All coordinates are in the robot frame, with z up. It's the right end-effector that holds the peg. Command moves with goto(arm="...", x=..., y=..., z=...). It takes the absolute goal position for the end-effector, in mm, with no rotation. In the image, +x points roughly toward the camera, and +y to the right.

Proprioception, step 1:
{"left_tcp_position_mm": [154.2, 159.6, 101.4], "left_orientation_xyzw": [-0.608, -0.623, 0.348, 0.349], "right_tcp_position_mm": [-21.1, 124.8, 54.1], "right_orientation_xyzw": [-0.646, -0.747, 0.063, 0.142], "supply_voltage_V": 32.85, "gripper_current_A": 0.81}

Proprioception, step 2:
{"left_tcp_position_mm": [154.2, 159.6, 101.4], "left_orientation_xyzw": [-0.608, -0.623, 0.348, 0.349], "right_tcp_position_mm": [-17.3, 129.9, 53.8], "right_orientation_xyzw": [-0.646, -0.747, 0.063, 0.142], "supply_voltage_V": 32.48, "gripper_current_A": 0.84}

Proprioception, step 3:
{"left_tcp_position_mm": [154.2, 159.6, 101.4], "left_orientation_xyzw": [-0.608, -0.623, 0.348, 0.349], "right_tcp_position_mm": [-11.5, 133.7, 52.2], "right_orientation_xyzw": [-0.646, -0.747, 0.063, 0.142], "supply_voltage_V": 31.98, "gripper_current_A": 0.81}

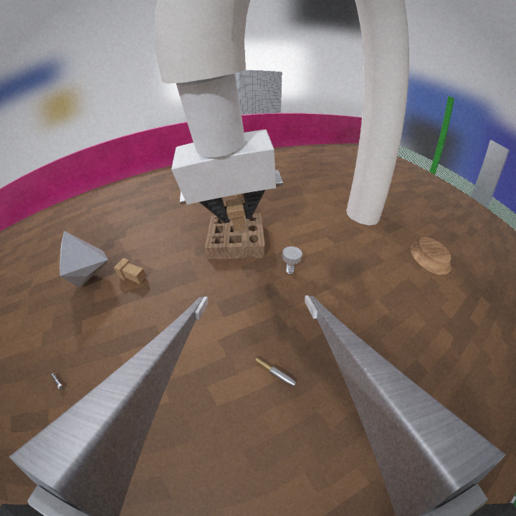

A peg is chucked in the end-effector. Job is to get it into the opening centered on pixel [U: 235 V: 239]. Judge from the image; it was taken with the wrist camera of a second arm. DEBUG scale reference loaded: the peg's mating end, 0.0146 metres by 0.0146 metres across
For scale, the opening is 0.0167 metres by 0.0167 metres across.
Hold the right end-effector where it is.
goto(arm="right", x=-11.5, y=133.7, z=52.2)
